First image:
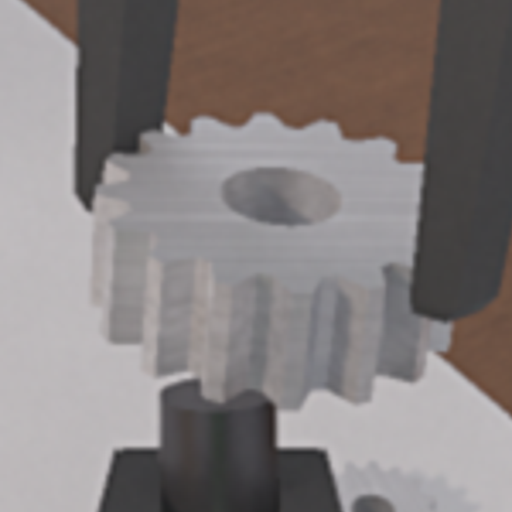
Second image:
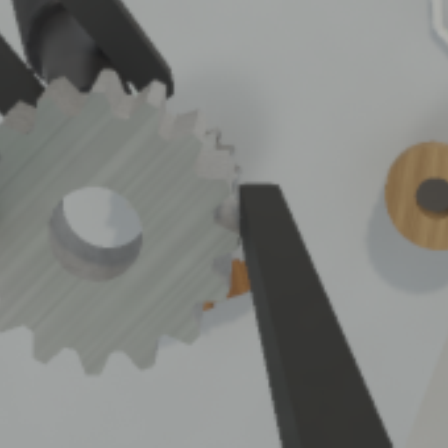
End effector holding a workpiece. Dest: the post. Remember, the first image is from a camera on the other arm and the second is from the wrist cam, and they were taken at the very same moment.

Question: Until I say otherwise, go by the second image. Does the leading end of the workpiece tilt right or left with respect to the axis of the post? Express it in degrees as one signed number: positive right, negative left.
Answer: +12
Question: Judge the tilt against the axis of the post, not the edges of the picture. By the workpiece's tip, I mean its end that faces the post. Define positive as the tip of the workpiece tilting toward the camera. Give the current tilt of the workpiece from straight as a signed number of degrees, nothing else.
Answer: -14
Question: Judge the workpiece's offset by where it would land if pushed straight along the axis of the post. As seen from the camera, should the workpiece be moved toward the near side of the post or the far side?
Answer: near
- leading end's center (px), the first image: (270, 304)
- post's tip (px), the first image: (217, 392)
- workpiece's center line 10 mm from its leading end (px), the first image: (278, 220)
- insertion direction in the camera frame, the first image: [0.02, 1.00, 0.07]
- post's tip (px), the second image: (99, 121)
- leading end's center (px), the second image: (106, 203)
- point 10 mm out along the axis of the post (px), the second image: (109, 152)
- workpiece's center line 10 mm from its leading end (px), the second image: (97, 227)
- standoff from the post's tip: 7 mm
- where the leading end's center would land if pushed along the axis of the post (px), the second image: (99, 179)
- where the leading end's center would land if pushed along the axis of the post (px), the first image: (272, 371)
